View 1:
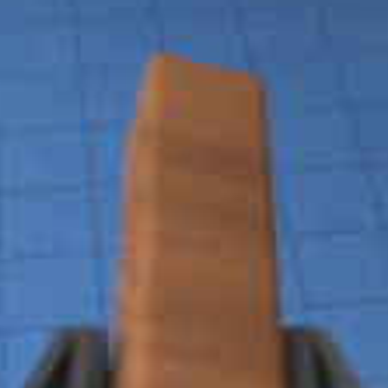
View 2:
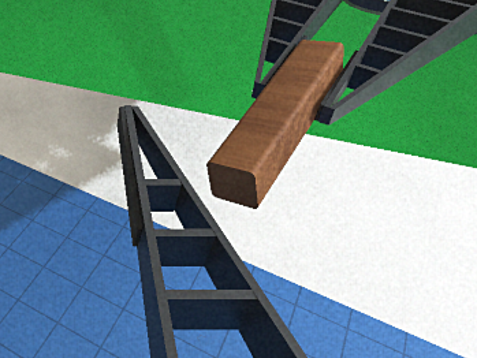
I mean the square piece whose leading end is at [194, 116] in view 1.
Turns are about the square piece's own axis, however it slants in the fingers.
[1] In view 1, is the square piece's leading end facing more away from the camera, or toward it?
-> away
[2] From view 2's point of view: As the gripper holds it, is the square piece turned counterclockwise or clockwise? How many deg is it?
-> counterclockwise, 15 degrees
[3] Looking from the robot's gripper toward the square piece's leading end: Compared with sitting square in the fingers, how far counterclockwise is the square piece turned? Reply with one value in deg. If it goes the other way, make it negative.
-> -15
